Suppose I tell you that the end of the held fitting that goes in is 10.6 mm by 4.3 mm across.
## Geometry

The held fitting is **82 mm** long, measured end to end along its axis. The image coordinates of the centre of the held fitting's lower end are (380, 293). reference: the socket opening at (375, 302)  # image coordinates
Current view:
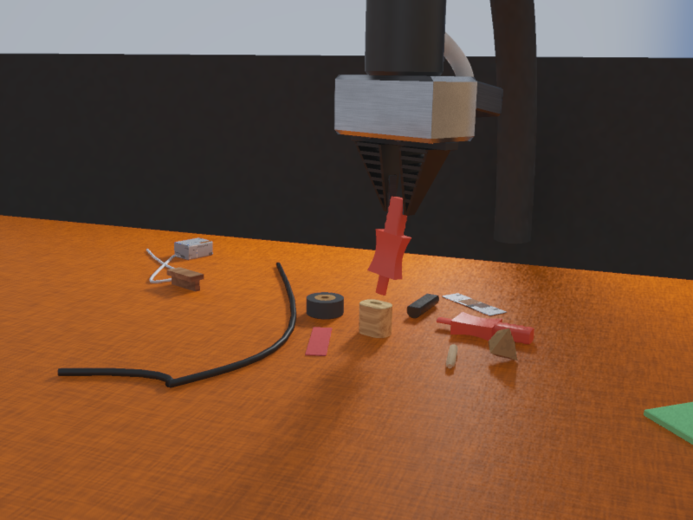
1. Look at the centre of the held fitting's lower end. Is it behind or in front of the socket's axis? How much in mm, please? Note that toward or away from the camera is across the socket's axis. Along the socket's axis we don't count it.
Hard to tell from this view: somewhere between 5 mm in front and 7 mm behind. I'd look again from closer, or from another side.
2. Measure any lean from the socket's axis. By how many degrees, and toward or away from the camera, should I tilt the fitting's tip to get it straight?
3 degrees, away from the camera.
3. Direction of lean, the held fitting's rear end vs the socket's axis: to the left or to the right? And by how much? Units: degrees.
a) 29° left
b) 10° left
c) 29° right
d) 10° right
d
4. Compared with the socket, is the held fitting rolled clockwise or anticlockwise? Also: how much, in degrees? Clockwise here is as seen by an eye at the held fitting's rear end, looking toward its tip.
Unclear from this view: probably between 29° clockwise and 8° anticlockwise. I'd look again from closer, or from another side.
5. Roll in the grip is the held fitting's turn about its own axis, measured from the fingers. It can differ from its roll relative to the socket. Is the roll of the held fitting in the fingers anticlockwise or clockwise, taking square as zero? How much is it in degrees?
Hard to tell from this view: somewhere between 0° and 38° anticlockwise. A closer look or another angle would help.
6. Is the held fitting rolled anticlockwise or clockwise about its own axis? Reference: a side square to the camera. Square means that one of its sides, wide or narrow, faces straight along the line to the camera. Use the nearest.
clockwise
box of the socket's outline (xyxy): [369, 301, 381, 304]
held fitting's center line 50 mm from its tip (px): (392, 236)
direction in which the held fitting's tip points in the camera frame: [-0.19, 0.96, 0.19]
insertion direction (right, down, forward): [-0.02, 0.97, 0.25]
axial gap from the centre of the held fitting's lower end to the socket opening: 8 mm
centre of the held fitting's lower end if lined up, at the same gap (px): (376, 293)
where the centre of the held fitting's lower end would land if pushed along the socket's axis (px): (380, 303)
